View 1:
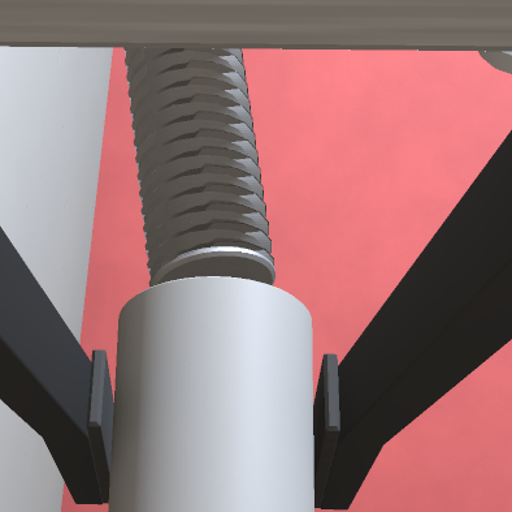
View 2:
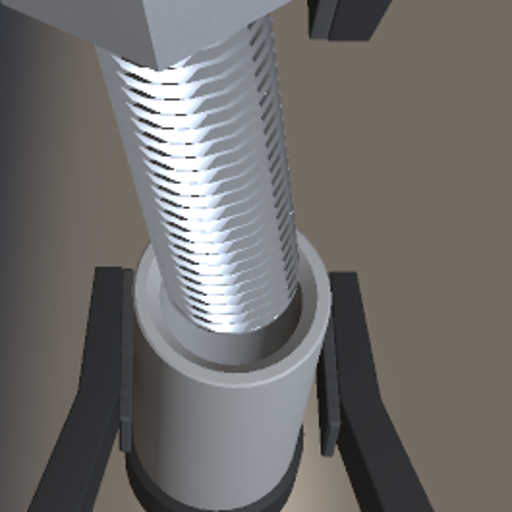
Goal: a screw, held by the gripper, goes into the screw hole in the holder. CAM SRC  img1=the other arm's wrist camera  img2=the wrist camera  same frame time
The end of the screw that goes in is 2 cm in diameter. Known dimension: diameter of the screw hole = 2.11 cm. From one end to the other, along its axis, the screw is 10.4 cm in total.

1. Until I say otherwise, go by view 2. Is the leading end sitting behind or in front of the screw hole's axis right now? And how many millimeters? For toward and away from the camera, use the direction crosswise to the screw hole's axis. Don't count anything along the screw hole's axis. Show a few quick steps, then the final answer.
View 2: leading end at (231, 273), screw hole at (231, 291)
View 1: leading end at (213, 287), screw hole at (215, 322)
Let g be the gap along the axis, d the offset away from view 2's camera, and s the offset to the right in view 2
s ≈ -0.3 mm
In view 2 it looks 2.5 mm out along the axis: 0.41 g + 0.91 d = 2.5
In view 1 it looks 5.4 mm out along the axis: 0.89 g - 0.45 d + 0.06 s = 5.4
Solving: g = 6.1 mm, d = 0.0 mm
=> 0.0 mm
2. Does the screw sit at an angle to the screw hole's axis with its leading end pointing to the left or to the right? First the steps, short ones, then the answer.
Leading end at (231, 273)
50 mm back along its center line: (196, 96)
If it were straight, that would be at (253, 95)
The difference has a component of 57.3 px to the left
At about 8.56 px/mm, that's 57.3 / 8.56 = 6.7 mm
Its tail end leans asin(6.7 / 50) = 8° that way, so its leading end points to the right
=> right
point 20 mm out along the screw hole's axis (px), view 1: (217, 207)
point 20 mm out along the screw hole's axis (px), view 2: (239, 231)
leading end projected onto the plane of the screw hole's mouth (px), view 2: (229, 290)
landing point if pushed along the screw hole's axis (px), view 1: (213, 323)
